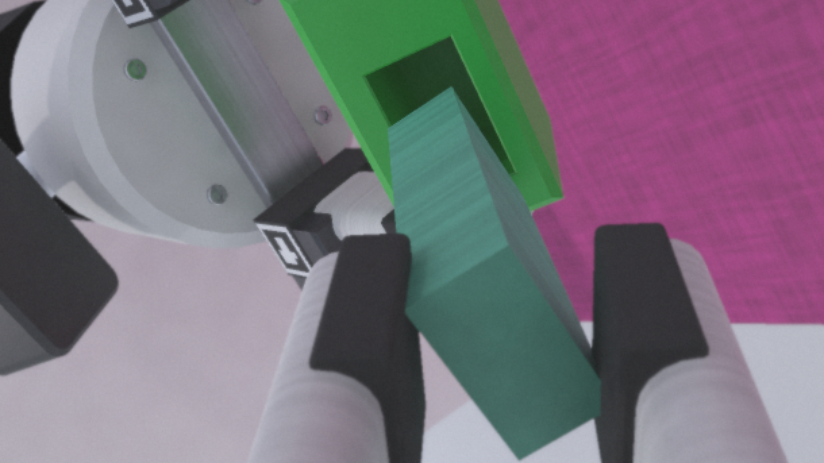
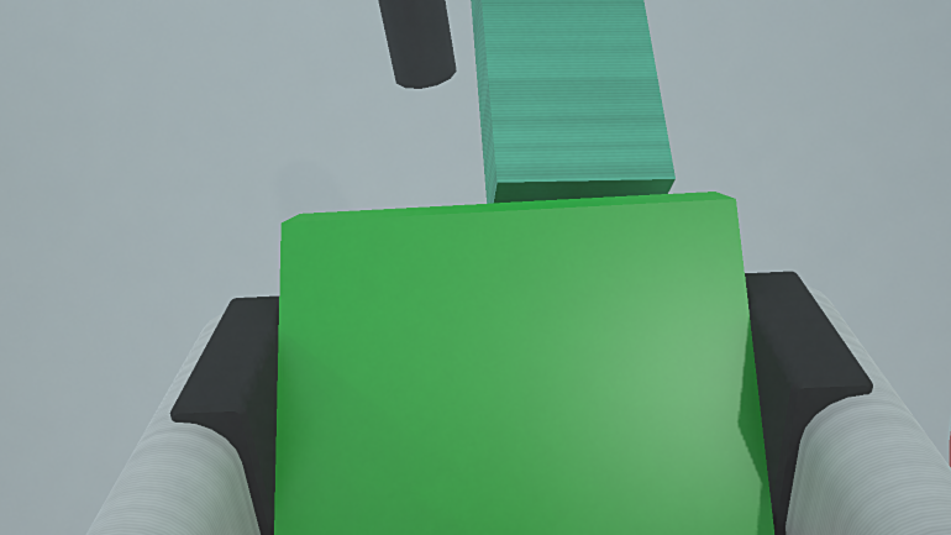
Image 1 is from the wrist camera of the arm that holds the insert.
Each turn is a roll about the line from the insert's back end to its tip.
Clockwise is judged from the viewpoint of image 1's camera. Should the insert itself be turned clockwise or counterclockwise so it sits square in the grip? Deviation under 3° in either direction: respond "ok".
clockwise

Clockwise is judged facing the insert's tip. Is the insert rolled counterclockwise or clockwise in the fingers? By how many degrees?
29° clockwise
